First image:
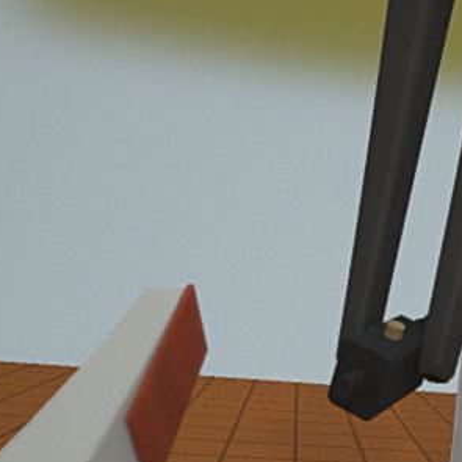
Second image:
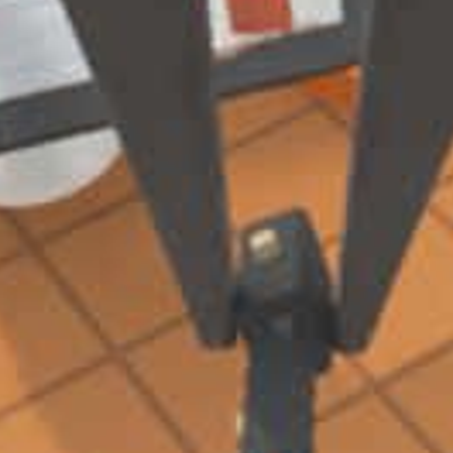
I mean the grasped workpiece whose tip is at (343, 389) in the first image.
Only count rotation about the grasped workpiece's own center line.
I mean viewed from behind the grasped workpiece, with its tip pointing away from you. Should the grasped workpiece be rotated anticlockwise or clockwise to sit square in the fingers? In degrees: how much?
23° clockwise
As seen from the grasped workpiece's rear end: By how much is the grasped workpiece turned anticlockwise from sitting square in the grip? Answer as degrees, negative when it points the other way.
23
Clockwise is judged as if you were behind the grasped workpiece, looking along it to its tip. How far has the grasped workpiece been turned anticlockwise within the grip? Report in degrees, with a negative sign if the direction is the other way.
23
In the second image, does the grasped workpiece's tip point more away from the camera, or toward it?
away
